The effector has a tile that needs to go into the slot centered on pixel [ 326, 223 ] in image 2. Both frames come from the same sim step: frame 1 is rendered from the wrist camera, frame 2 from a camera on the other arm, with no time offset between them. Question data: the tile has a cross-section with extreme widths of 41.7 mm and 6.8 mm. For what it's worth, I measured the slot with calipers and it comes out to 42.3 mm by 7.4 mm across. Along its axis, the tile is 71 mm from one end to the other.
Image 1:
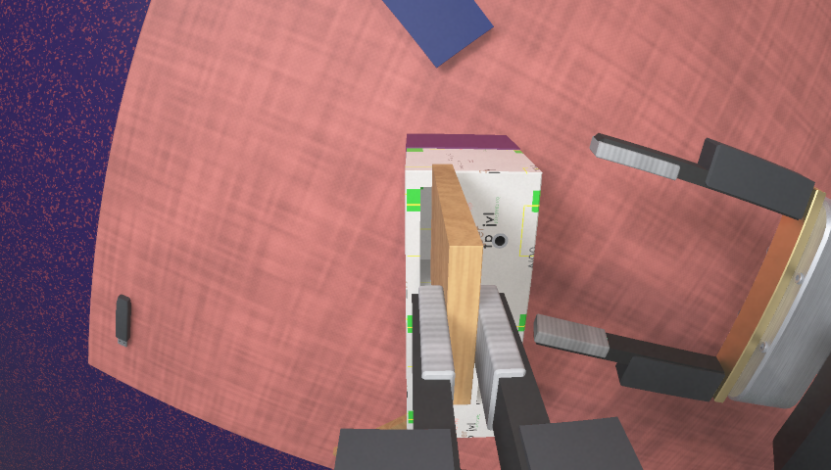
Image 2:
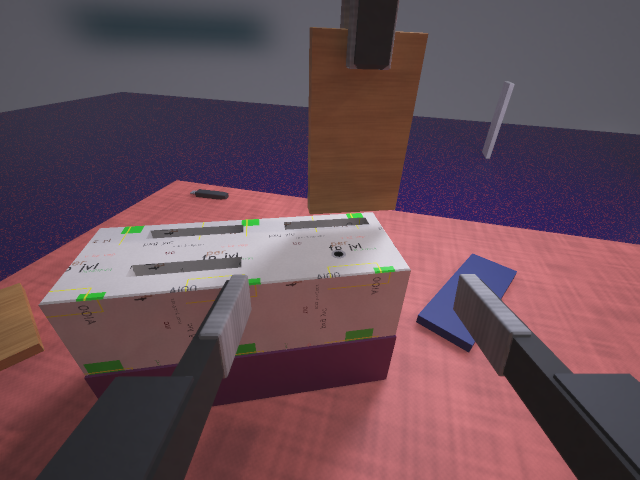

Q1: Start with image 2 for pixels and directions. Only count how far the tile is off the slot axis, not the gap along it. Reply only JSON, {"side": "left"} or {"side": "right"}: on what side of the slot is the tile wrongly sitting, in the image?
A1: {"side": "right"}

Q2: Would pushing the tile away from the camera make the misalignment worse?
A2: No

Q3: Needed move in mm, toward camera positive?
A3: -0.6 mm
